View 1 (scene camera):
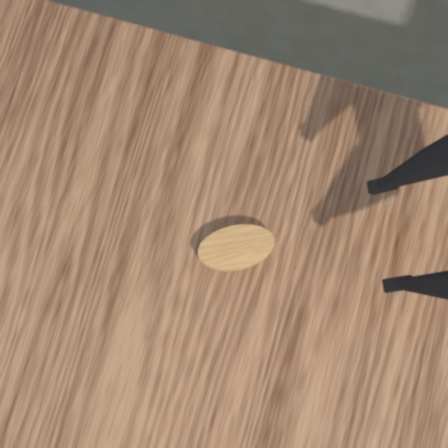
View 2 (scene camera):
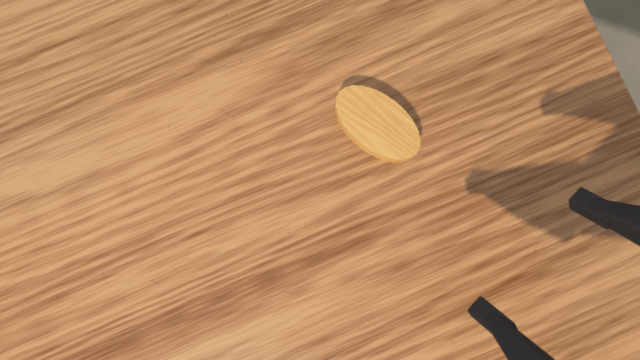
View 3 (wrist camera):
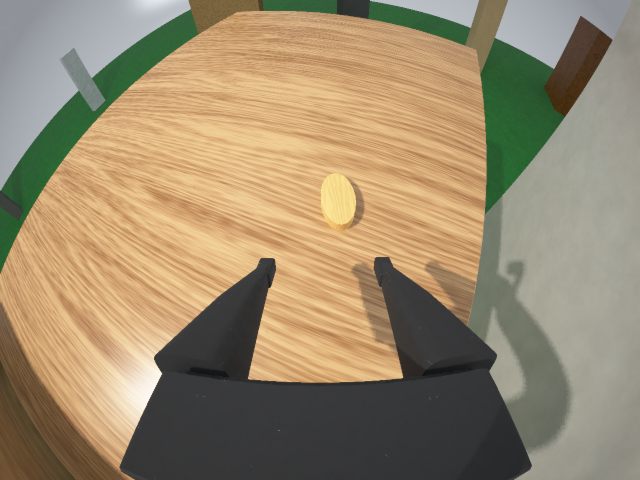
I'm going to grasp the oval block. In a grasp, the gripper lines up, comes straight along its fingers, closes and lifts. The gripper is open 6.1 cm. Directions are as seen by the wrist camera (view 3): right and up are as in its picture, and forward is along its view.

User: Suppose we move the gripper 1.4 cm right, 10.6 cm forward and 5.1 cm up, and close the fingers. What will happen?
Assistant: It's held firmly, and lifts cleanly.

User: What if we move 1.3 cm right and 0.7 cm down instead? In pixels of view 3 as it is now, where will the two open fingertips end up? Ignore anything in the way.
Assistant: [296, 274] and [393, 273]

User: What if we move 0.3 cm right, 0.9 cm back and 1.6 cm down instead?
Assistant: [278, 292] and [380, 291]

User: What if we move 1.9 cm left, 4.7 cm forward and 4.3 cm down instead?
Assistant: [263, 310] and [337, 311]

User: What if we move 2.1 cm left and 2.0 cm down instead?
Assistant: [244, 295] and [339, 296]

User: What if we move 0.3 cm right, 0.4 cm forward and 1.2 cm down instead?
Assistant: [282, 282] and [377, 281]

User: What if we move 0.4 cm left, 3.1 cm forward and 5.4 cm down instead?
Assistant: [279, 330] and [359, 329]

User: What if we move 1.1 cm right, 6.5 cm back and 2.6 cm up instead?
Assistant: [275, 211] and [432, 210]

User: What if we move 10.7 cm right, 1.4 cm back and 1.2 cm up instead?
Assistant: [449, 245] and [521, 244]
